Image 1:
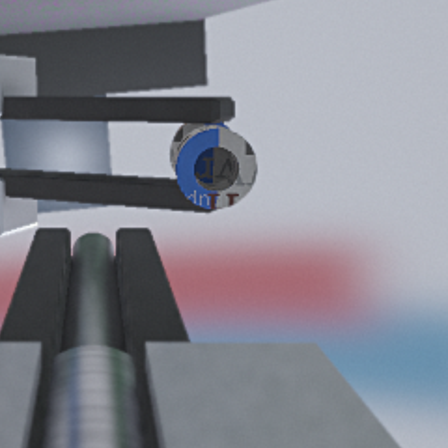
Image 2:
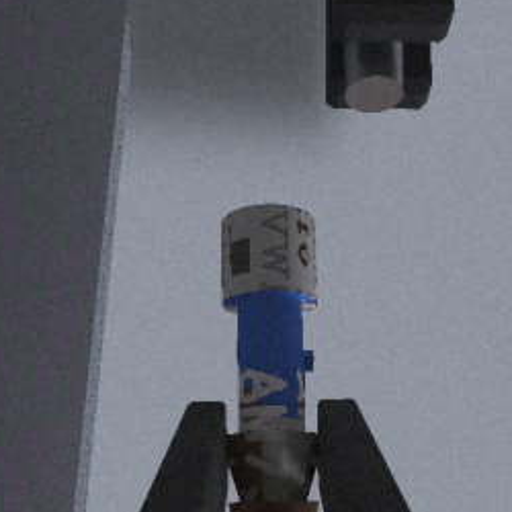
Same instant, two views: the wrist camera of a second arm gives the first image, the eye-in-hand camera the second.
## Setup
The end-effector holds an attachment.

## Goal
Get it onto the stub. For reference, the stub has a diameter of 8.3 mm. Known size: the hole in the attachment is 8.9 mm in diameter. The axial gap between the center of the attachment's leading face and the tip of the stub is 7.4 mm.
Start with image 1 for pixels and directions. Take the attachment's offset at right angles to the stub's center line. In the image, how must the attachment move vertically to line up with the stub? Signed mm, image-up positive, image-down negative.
-15.2 mm
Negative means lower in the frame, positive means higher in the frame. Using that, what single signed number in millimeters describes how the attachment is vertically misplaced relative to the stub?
+15.2 mm
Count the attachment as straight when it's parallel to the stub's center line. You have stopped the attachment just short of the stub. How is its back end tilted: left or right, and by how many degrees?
Right, 5°
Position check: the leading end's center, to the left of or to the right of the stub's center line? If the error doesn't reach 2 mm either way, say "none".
right
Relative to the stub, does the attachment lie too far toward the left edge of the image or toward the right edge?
It lies too far toward the right edge.
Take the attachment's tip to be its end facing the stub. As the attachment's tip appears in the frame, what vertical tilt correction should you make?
Tip tilted down
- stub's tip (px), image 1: (93, 252)
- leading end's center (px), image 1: (216, 169)
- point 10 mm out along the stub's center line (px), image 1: (93, 240)
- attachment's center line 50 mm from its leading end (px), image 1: (201, 149)
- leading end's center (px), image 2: (268, 222)
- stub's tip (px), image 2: (374, 95)
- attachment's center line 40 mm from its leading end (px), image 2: (272, 456)
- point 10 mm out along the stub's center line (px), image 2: (375, 157)
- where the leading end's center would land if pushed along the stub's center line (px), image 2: (268, 184)
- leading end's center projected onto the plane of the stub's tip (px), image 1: (223, 174)
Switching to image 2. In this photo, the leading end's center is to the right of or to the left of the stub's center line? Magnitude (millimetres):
left, 16.4 mm
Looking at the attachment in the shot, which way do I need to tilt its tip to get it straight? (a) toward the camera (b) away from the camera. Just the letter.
b
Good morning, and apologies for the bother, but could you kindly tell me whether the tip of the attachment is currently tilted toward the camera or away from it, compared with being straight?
Toward
